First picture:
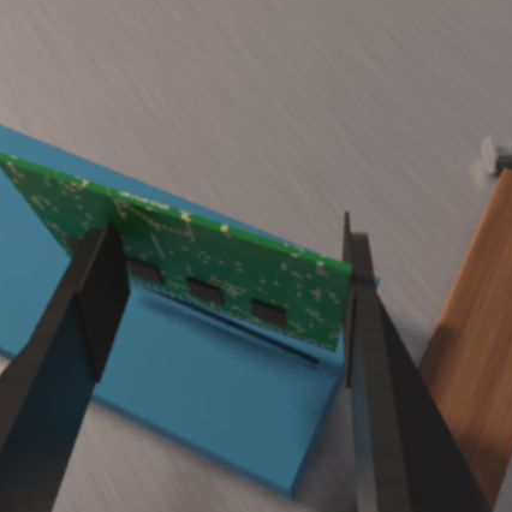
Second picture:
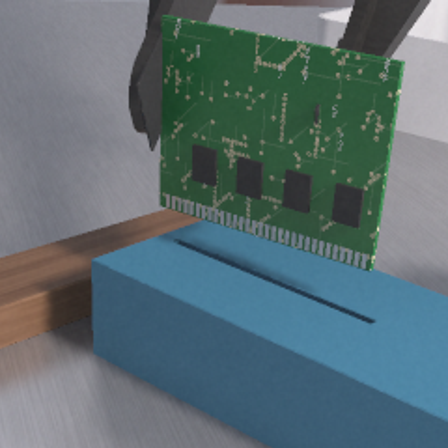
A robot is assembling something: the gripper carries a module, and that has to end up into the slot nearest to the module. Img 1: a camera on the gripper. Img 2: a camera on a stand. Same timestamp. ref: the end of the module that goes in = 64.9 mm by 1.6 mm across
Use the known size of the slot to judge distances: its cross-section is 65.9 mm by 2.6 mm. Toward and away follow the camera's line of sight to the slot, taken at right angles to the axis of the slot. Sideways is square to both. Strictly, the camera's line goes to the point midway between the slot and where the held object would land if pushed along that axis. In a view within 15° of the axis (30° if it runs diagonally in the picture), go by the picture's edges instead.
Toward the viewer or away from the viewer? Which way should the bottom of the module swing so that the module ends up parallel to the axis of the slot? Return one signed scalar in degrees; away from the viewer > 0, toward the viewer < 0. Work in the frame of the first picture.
-1
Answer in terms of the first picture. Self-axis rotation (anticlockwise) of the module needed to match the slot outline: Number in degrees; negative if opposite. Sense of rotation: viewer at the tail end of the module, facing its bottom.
-5
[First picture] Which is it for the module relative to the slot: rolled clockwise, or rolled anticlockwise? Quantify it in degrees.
5° anticlockwise
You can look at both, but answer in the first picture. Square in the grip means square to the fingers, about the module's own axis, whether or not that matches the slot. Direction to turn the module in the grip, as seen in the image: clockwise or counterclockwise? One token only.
counterclockwise
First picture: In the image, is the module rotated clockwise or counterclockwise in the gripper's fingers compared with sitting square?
clockwise
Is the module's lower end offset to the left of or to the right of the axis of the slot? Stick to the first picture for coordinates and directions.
Right
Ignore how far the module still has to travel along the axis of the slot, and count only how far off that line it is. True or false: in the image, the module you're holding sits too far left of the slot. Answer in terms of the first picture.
False
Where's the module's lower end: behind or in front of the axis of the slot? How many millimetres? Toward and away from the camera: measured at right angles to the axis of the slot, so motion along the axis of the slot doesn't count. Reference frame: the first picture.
3.5 mm in front
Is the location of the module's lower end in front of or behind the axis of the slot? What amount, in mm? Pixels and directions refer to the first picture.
3.5 mm in front
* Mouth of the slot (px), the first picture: (193, 309)
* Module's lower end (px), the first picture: (201, 303)
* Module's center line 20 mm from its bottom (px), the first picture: (188, 271)
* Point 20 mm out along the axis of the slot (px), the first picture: (179, 278)
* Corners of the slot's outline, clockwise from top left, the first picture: (83, 254), (318, 358), (314, 368), (77, 263)
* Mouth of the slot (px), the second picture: (267, 278)
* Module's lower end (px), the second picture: (260, 236)
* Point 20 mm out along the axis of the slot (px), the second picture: (275, 203)
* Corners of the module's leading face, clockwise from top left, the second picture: (162, 207), (166, 205), (368, 268), (365, 270)
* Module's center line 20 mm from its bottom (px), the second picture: (266, 158)
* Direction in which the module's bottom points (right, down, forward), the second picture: [-0.06, 0.83, 0.56]
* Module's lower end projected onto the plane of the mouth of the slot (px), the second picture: (256, 272)
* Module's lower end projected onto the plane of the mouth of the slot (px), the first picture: (207, 317)
